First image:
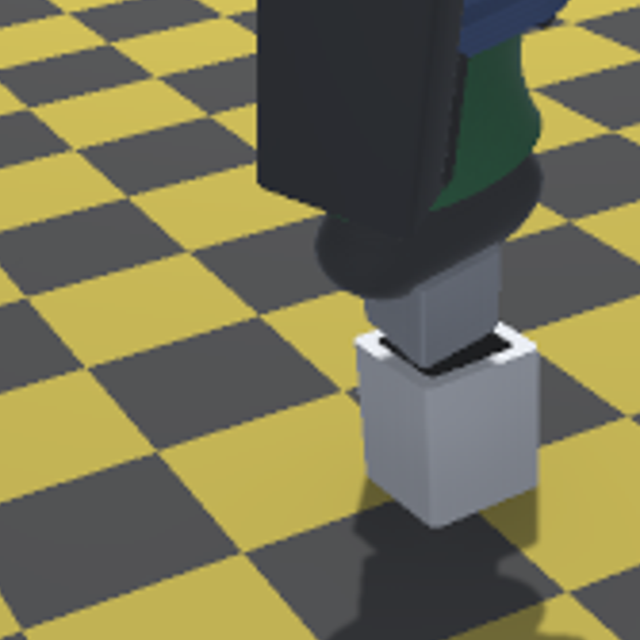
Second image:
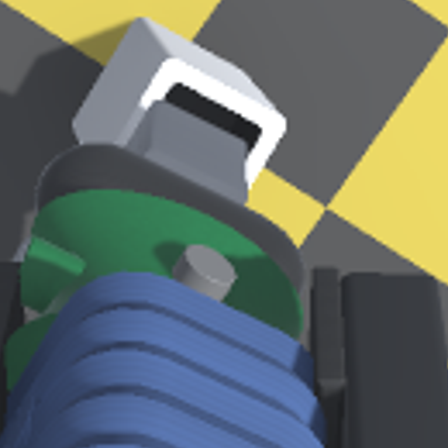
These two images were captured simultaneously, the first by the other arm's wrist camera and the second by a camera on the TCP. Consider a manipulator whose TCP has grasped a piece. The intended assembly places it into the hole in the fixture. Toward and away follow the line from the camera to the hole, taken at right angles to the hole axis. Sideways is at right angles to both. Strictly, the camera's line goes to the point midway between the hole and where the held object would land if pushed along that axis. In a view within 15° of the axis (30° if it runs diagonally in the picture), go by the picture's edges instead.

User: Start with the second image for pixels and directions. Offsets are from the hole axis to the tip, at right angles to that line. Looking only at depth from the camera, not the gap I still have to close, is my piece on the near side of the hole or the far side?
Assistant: It's on the near side.

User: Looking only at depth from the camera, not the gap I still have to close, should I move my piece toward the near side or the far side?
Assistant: Toward the far side.

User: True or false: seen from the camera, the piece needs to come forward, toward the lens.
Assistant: False

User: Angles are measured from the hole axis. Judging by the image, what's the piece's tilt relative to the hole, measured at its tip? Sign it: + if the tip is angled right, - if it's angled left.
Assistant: 16°

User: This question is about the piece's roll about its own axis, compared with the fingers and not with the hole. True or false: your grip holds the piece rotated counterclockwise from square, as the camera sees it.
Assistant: False

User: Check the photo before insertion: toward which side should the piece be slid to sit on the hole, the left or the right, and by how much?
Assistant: The right, 2 mm

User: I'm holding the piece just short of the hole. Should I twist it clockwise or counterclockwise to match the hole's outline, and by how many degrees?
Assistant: Clockwise, 4 degrees.

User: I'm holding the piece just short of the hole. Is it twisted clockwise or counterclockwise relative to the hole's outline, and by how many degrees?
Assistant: Counterclockwise, 4 degrees.
